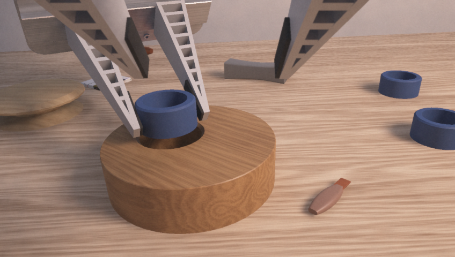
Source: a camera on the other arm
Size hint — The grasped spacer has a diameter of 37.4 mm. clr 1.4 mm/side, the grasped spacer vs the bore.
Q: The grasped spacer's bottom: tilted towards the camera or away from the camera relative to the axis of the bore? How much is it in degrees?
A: 0 degrees
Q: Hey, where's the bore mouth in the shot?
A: (170, 132)
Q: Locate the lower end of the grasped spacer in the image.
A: (168, 125)
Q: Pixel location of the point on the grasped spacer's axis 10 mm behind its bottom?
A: (166, 110)
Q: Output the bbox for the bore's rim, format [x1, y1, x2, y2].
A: [138, 119, 201, 147]
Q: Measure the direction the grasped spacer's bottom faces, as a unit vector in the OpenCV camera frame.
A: [0.04, 0.90, 0.44]
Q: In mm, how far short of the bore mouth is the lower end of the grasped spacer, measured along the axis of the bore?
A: 5.3 mm
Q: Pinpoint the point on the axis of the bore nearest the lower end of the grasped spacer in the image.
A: (169, 125)
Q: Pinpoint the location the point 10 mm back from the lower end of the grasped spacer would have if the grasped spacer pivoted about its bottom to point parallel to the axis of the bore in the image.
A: (166, 110)
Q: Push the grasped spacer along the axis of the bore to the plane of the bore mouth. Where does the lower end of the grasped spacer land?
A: (169, 132)
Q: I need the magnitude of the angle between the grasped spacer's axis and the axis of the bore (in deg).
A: 0
